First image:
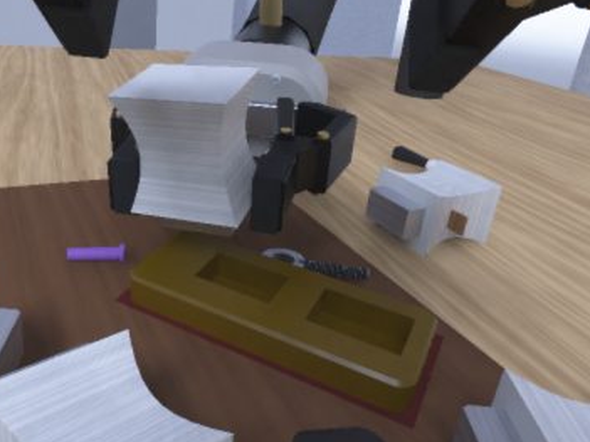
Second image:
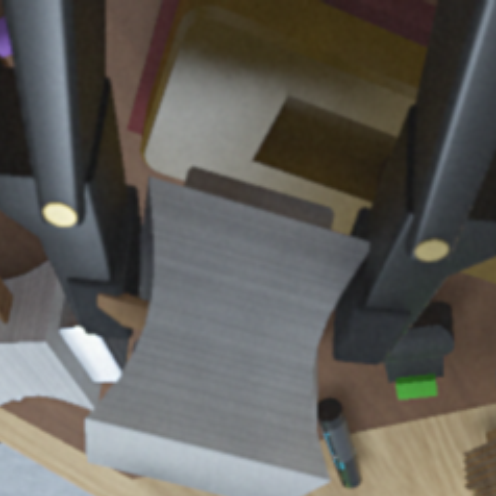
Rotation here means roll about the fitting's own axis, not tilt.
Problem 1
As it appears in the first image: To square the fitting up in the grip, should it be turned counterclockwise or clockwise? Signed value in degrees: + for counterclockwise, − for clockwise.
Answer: 9.3
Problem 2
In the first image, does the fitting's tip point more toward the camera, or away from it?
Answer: away
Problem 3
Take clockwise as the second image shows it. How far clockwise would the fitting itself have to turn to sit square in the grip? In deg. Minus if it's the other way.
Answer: -9.3
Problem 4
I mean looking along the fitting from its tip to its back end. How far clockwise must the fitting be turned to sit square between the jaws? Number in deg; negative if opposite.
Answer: 9.3
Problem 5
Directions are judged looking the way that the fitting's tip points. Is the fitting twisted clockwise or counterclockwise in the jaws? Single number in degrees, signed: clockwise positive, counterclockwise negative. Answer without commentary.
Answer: 9.3
